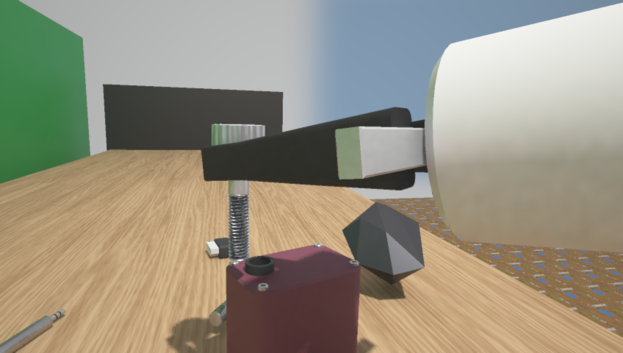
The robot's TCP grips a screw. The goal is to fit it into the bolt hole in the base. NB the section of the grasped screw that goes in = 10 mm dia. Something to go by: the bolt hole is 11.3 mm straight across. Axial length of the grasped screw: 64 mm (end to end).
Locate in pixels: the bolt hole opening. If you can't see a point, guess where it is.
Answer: [259, 261]

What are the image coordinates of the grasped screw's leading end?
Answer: [238, 258]

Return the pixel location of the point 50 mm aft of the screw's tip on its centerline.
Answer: [238, 154]

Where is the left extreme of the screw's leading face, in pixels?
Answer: [228, 258]

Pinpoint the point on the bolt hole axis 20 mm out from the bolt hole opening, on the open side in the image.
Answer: [260, 223]

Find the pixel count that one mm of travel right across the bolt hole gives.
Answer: 1.9

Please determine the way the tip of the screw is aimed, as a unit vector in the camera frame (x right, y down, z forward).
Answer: [-0.03, 0.99, 0.15]

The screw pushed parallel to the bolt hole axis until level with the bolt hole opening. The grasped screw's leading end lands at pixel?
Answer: [239, 270]

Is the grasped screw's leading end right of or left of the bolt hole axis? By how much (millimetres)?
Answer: left, 10.3 mm

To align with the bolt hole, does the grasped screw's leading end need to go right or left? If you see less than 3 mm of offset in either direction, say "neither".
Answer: right

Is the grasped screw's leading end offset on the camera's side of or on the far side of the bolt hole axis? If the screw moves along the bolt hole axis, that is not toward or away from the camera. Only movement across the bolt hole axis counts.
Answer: camera's side

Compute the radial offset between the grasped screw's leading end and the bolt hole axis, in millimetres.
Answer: 14.6 mm
